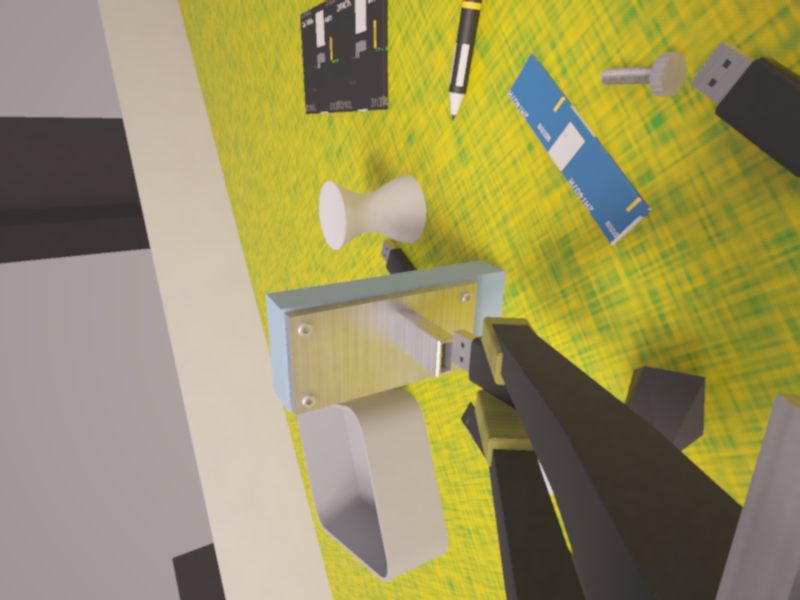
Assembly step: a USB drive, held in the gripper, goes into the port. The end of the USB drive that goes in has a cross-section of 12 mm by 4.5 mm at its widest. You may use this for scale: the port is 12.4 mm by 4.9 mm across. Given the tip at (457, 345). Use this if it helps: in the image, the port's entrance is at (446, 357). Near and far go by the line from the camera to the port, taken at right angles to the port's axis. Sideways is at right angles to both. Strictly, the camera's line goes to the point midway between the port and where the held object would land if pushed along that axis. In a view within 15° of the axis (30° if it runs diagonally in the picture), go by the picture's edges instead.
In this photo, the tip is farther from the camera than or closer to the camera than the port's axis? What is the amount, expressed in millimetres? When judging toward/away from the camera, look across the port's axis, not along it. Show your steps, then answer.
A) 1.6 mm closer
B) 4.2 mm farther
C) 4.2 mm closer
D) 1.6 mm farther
Tip at (457, 345), port at (446, 357)
Gap along the axis ≈ 5.3 mm
Pushed straight in, it lands at (448, 339)
Its miss has a component of 8.3 px closer to the camera
Scale that way ≈ 1.97 px/mm
Offset = 8.3 / 1.97 = 4.2 mm
So: C
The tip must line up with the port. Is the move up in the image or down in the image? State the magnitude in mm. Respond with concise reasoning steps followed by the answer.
Tip at (457, 345), port at (446, 357)
Gap along the axis ≈ 5.3 mm
Pushed straight in, it lands at (448, 339)
Its miss has a component of 15.6 px up in the image
Scale that way ≈ 2.73 px/mm
Offset = 15.6 / 2.73 = 5.7 mm
So: 5.7 mm down
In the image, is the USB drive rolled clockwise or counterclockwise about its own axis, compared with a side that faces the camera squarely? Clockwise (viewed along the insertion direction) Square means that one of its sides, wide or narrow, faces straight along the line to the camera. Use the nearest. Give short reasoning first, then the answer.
Across its tip, its midline runs from (455, 361) to (458, 329)
Square to the camera, that would run from (449, 360) to (465, 330)
So it's rolled about 32° counterclockwise
So: Counterclockwise
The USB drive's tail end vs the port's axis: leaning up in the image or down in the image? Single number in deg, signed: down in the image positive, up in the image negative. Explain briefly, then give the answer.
Tip at (457, 345)
10 mm back along its center line: (475, 355)
If it were straight, that would be at (474, 357)
The difference has a component of 1.7 px up in the image
At about 2.95 px/mm, that's 1.7 / 2.95 = 0.6 mm
Its tail end leans asin(0.6 / 10) = 3° that way, so its tip points down in the image
So: -3
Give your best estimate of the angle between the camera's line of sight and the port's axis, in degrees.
45
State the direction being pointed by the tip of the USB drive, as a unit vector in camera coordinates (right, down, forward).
[-0.53, -0.28, 0.80]
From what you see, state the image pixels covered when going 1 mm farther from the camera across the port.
1.9
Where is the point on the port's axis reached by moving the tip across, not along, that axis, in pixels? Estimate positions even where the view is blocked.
(455, 363)
